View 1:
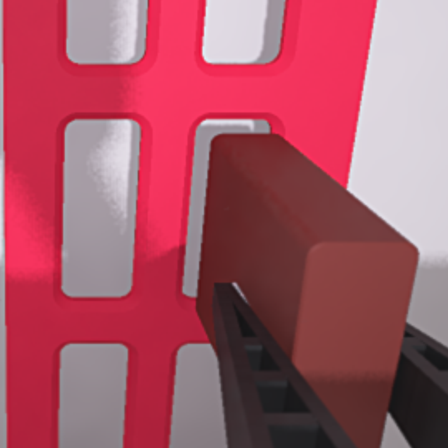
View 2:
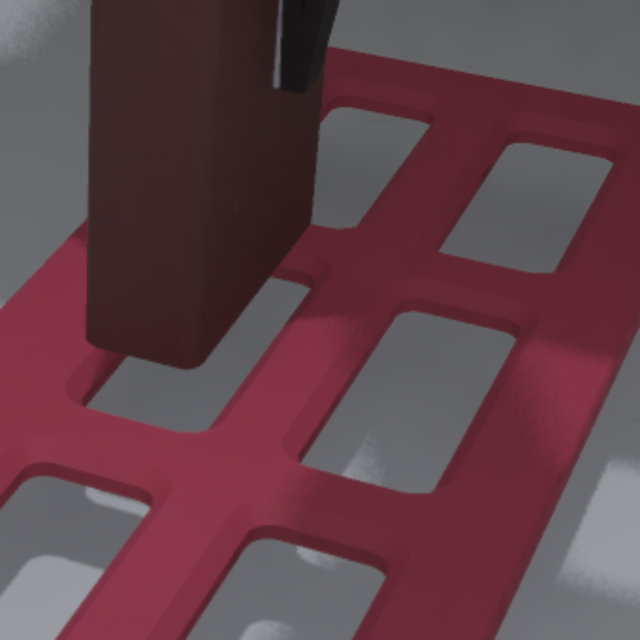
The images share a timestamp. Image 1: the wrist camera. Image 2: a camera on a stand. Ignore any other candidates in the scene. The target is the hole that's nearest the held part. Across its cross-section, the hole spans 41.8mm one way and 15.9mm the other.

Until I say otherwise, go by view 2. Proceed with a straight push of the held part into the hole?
Yes. It's lined up and straight, so slide it straight in.
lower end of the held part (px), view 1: [237, 228]
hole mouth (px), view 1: [228, 217]
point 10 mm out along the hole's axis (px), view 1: [240, 235]
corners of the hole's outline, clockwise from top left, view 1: [198, 121], [277, 121], [254, 304], [183, 304]
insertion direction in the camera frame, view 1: [0.00, -0.36, 0.93]
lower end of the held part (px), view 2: [203, 278]
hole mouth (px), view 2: [203, 324]
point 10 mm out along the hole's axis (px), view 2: [207, 254]
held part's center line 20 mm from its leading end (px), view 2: [211, 129]
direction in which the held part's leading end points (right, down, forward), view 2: [0.00, 0.82, 0.57]
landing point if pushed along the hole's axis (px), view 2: [201, 324]
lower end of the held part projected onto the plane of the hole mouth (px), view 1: [229, 217]
